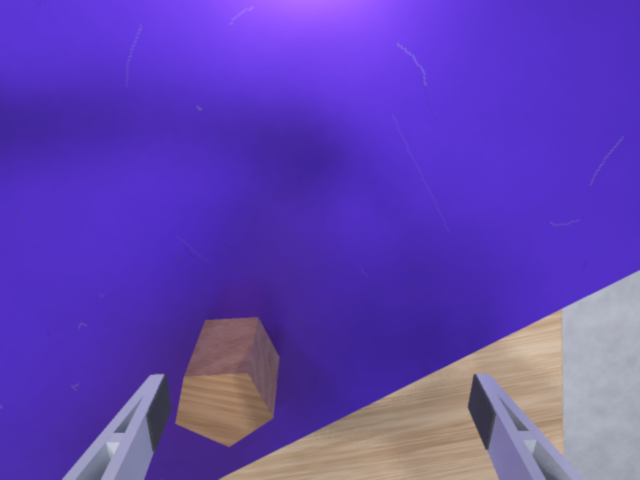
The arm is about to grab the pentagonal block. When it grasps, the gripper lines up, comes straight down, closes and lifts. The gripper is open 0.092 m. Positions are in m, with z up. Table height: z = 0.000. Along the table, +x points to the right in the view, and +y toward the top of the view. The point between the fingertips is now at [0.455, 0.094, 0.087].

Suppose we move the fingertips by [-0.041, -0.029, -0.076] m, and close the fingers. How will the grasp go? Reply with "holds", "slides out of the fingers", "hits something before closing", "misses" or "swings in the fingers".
holds

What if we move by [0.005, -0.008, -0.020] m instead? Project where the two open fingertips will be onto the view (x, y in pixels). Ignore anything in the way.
[202, 369] and [461, 368]

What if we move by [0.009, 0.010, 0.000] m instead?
[195, 366] and [504, 365]

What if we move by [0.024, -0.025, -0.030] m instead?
[262, 387] and [497, 386]

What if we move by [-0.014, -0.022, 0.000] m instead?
[135, 446] and [419, 444]
